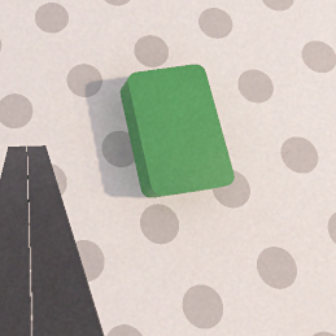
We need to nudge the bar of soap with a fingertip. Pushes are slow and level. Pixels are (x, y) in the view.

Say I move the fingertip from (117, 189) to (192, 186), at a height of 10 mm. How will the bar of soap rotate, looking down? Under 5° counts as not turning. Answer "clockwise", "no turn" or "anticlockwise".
anticlockwise

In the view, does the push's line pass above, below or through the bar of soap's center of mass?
Below it

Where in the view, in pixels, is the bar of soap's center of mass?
(173, 131)
